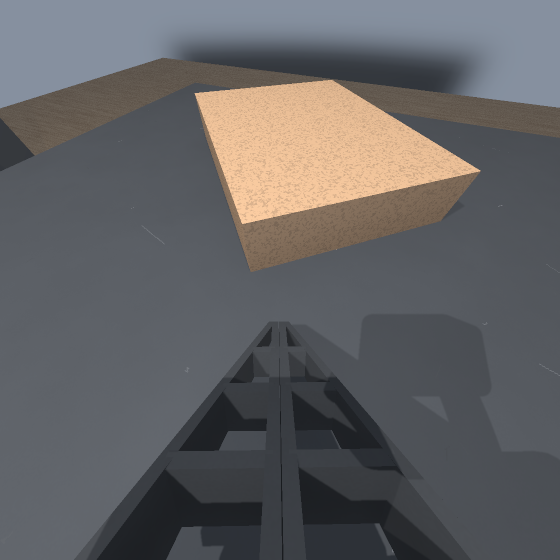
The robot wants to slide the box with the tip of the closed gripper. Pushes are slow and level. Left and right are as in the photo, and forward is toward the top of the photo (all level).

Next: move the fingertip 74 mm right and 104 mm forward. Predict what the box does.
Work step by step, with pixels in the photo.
The push goes from [278, 327] to [374, 199].
In the photo, it goes mostly up.
The center of mass is at [302, 149].
The push's line passes right of the center of mass.
Pushing up, right of the center of mass, turns it counterclockwise.
Answer: It slides, and turns counterclockwise by about 15° (seen from above).

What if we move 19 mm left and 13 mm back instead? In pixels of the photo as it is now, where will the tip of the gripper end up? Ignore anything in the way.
[237, 353]

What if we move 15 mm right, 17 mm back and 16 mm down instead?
[307, 370]

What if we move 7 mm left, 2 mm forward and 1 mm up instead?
[264, 323]
